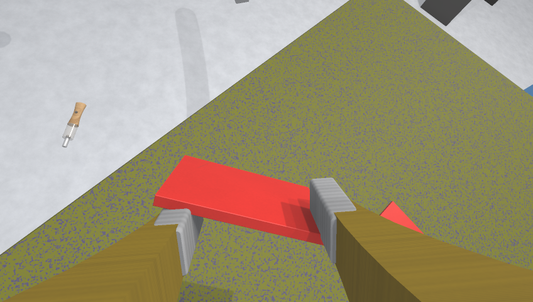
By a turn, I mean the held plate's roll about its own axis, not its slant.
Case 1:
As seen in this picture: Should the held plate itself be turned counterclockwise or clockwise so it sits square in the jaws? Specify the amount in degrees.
19° counterclockwise

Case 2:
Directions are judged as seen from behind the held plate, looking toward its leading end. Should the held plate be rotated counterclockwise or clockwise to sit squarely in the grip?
Counterclockwise
